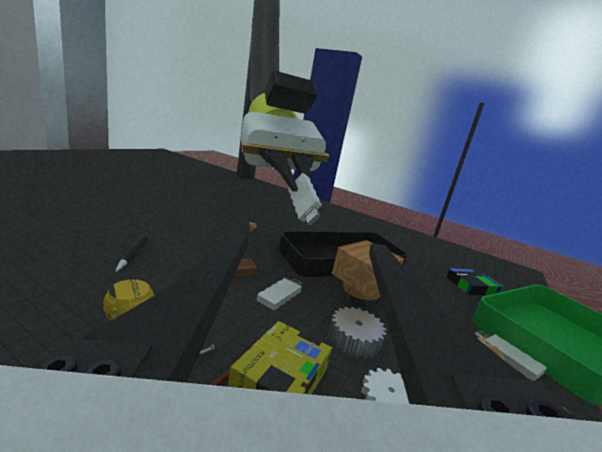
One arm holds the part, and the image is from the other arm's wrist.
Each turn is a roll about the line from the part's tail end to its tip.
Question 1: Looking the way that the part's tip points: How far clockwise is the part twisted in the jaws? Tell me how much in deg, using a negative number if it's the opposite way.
-29
